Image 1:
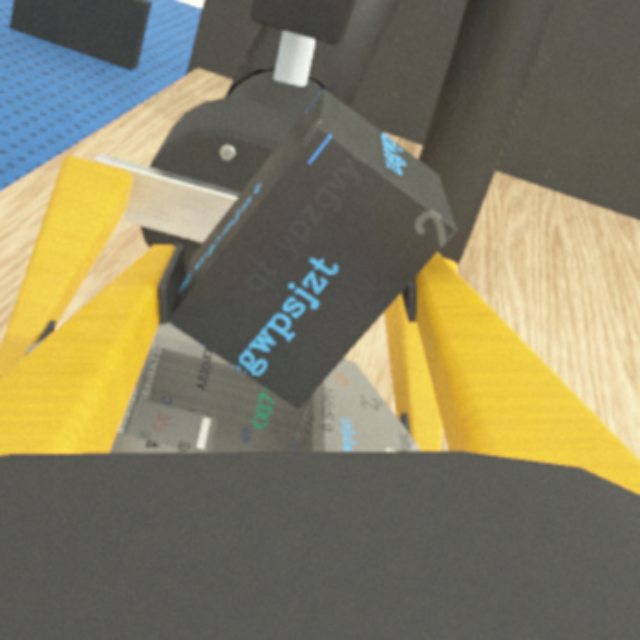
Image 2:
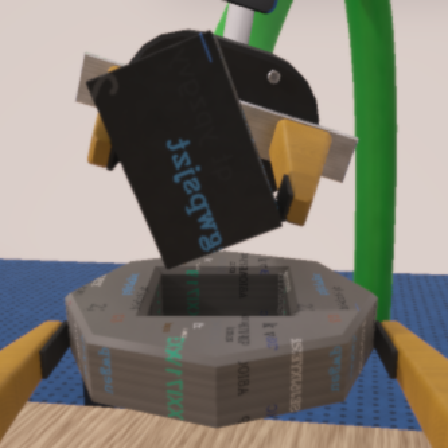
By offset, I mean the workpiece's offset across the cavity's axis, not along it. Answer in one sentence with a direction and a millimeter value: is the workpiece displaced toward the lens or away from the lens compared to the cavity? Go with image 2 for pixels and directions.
It is displaced 2.1 mm toward the lens.
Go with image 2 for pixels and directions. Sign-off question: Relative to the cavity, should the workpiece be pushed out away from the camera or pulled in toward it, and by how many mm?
Out away from the camera, 2.1 mm
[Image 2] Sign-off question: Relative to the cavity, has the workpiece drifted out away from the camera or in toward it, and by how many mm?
In toward the camera, 2.1 mm
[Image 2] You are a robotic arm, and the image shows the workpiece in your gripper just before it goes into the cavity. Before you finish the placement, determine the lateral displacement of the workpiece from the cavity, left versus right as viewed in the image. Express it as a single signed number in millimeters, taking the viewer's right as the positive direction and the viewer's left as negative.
+1.7 mm
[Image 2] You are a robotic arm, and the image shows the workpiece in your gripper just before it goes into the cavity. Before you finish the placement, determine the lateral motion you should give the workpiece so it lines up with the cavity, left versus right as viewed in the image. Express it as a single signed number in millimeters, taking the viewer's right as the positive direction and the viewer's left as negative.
-1.7 mm
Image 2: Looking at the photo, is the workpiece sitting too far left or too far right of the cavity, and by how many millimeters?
Too far right, 1.7 mm
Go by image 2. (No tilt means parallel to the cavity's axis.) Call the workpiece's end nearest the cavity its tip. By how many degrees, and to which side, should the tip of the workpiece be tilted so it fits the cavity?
21° to the left
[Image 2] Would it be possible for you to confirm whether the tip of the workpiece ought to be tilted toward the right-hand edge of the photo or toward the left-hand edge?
It ought to be tilted toward the left-hand edge.
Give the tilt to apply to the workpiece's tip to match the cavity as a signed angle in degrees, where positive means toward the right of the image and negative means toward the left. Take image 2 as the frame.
-21°
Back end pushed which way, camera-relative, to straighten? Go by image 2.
Toward the camera.
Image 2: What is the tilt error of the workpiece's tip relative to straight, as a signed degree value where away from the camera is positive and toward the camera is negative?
-3°
